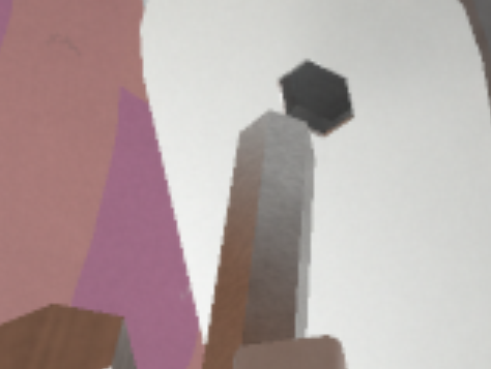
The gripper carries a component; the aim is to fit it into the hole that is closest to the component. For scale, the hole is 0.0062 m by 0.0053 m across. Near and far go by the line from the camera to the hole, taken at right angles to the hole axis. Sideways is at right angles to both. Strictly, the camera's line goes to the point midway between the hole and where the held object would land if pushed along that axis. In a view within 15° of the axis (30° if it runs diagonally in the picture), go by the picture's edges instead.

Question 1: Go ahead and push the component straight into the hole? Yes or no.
No. Swing the component's back end 12 deg to the left and 11 deg away from the viewer, pivoting on its tip. Then guide it straight in.
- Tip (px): [277, 143]
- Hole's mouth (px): [315, 98]
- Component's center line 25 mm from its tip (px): [258, 325]
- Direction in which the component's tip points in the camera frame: [0.12, -0.27, 0.95]
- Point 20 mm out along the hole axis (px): [227, 224]
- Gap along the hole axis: 9.2 mm
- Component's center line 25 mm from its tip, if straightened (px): [143, 332]
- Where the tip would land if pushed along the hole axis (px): [314, 91]
